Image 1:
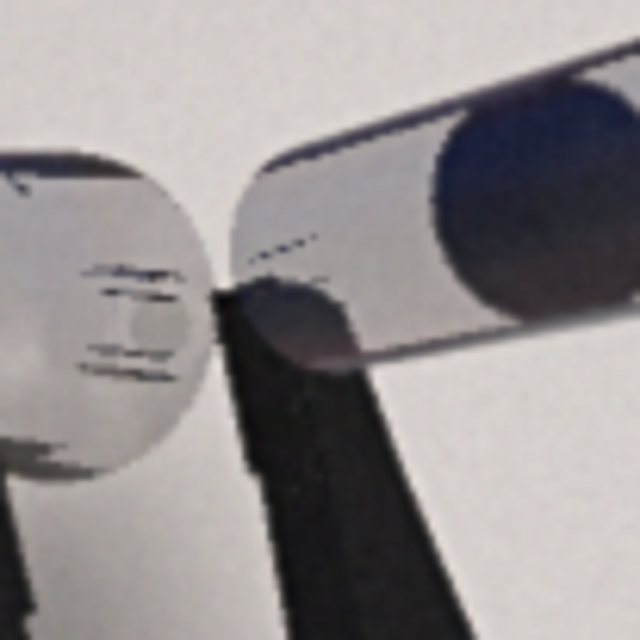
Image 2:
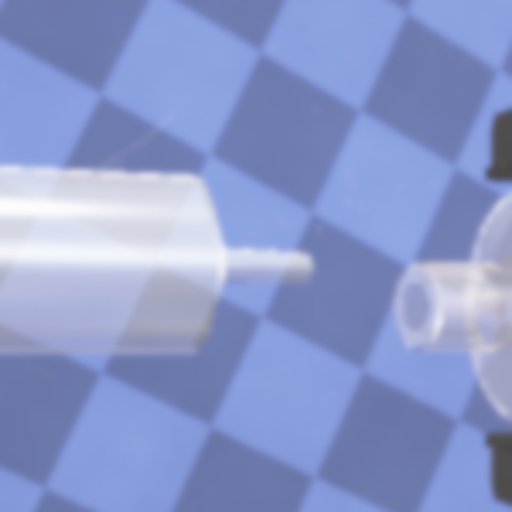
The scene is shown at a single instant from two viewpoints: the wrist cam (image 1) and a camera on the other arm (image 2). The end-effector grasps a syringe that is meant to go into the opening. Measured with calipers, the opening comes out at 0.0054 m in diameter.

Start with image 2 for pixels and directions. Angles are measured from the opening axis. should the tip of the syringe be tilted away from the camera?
yes
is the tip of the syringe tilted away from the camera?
no
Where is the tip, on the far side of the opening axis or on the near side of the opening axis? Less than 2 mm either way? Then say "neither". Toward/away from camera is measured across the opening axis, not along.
Far side
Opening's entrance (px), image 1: (161, 326)
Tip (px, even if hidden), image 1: (260, 274)
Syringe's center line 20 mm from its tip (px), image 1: (386, 243)
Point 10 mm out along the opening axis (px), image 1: (220, 333)
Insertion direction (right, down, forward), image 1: [-0.62, 0.00, 0.79]
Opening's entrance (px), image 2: (415, 307)
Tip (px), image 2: (306, 267)
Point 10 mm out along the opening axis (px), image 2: (333, 307)
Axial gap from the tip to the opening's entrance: 11 mm
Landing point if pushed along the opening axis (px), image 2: (397, 269)
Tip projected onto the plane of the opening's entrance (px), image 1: (193, 269)
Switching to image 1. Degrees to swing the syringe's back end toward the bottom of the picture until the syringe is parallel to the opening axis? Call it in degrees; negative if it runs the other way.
8.3
